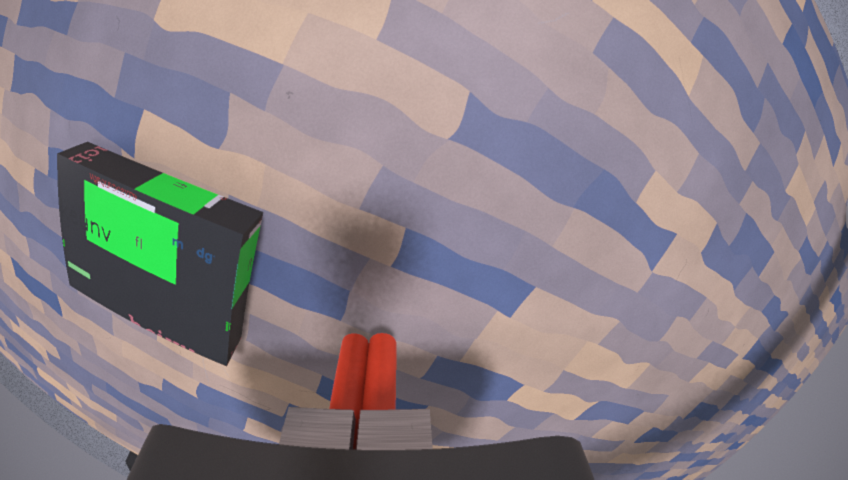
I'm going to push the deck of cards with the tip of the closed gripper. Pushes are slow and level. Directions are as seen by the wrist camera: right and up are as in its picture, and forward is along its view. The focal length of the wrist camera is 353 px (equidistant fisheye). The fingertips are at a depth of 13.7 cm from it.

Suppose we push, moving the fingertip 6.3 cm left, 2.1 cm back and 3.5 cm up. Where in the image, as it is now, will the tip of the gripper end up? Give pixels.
(202, 256)

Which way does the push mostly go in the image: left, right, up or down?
left

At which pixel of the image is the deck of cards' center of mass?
(144, 254)

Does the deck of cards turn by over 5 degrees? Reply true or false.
true
